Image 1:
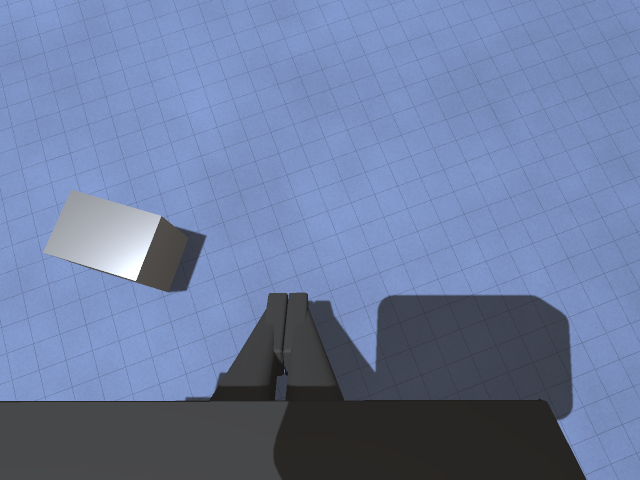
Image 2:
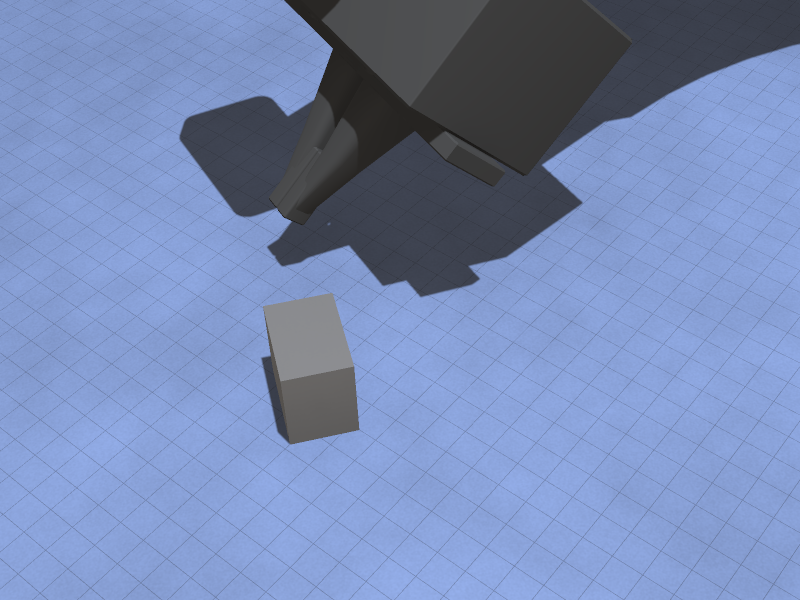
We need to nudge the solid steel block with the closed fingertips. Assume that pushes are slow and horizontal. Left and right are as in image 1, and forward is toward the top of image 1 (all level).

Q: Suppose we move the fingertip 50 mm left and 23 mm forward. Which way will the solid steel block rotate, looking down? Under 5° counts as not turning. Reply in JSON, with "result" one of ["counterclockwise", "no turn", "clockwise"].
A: {"result": "counterclockwise"}
